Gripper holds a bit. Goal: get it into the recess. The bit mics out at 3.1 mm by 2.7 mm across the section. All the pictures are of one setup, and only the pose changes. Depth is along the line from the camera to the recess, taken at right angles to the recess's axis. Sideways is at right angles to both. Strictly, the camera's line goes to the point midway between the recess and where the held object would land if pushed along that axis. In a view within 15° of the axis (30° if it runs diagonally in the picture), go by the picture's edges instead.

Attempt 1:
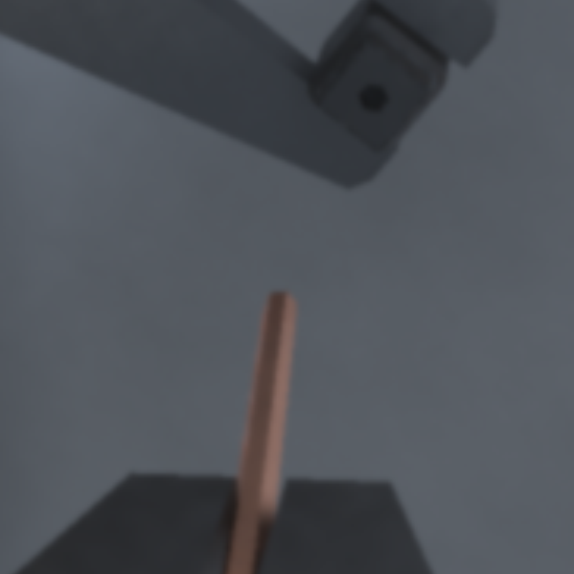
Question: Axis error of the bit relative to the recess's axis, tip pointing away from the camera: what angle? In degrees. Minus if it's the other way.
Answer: 6
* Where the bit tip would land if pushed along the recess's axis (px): [328, 148]
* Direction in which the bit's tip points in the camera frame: [-0.05, -0.26, 0.96]
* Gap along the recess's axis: 48.9 mm

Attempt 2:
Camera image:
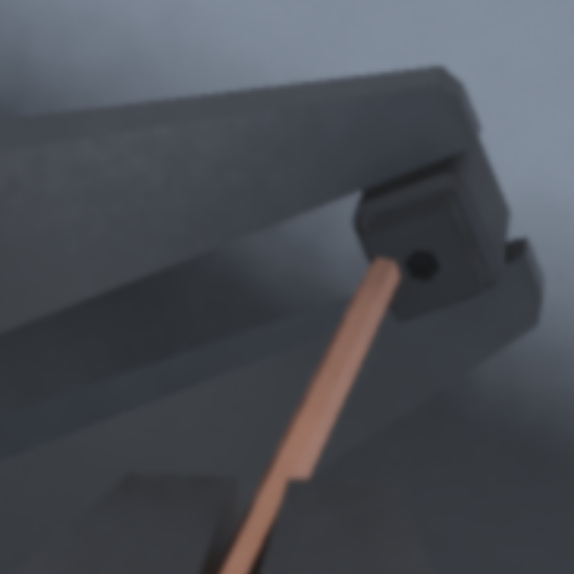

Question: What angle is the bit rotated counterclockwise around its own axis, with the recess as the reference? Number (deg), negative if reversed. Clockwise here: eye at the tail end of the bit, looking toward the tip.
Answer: -3
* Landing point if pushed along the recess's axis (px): [396, 230]
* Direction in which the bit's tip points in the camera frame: [0.11, -0.32, 0.94]
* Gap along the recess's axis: 11.8 mm

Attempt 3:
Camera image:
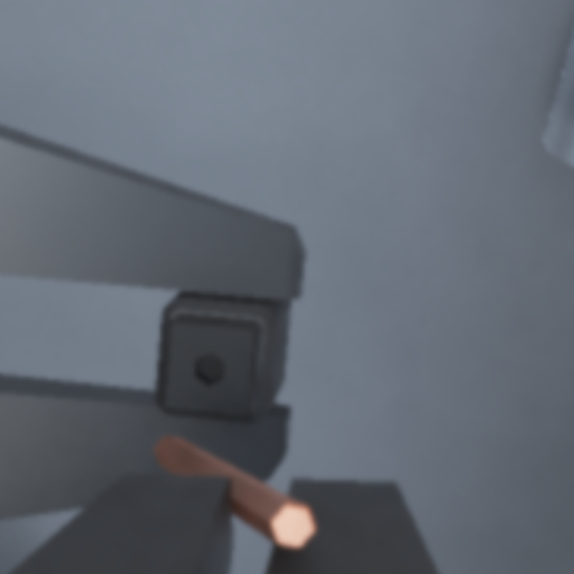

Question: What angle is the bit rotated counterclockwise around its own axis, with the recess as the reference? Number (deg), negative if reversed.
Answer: 22

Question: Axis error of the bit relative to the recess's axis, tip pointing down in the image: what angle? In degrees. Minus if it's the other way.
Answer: 7
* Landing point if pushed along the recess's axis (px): [204, 402]
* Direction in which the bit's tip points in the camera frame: [-0.25, 0.01, 0.97]

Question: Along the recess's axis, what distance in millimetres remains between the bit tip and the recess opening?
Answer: Hard to tell from nearly end-on: probably 21 to 46 mm. A look from the side would help.

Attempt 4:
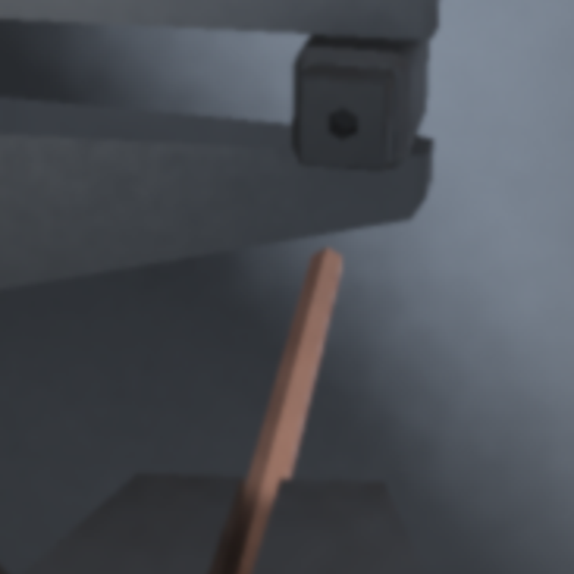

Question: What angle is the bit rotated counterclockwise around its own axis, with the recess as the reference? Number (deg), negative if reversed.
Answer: 1
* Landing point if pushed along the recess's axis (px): [369, 172]
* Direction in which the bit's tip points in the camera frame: [0.02, -0.34, 0.94]
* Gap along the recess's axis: 27.5 mm

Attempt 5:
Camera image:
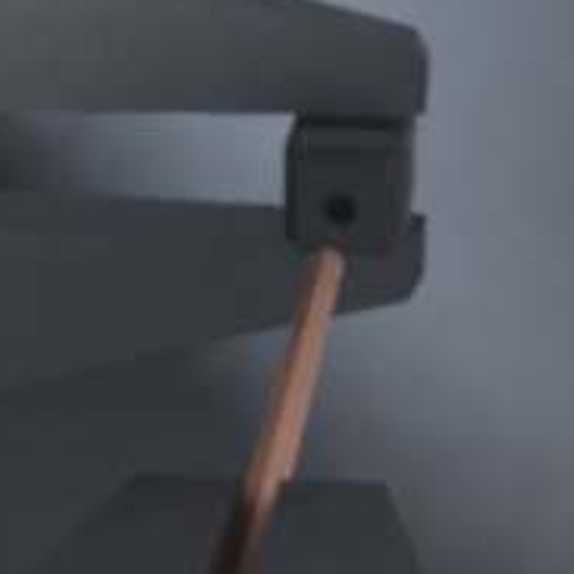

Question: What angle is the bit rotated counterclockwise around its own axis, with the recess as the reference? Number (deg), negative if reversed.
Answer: 0

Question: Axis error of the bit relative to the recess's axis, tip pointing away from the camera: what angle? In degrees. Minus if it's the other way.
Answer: 0
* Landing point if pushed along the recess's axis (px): [340, 209]
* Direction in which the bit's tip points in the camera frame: [0.02, -0.34, 0.94]
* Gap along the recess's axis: 15.0 mm
